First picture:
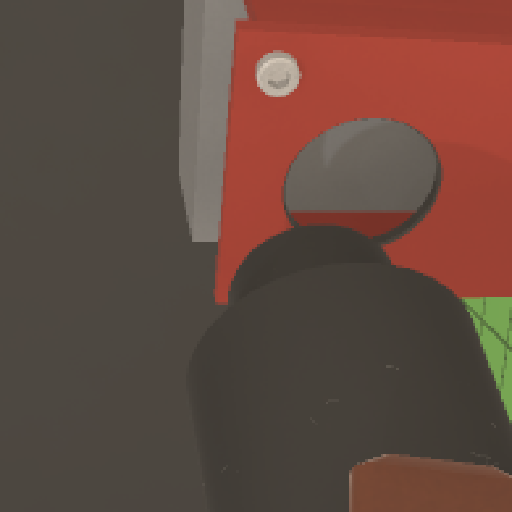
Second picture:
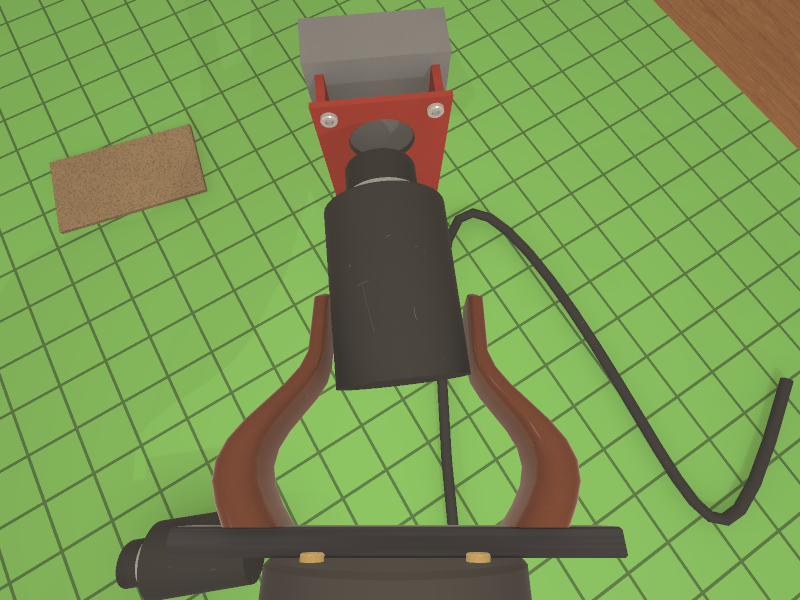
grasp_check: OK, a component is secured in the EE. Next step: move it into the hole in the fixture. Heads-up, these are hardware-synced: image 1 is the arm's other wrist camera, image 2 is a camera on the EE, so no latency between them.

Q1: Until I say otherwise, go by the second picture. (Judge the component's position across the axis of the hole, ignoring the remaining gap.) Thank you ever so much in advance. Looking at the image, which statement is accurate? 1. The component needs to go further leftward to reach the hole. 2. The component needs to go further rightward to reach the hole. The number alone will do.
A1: 2
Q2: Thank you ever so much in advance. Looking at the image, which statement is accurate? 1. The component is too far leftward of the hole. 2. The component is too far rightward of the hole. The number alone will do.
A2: 1
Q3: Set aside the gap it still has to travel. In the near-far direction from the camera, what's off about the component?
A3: It's too near the camera.
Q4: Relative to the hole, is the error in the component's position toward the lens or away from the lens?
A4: Toward the lens
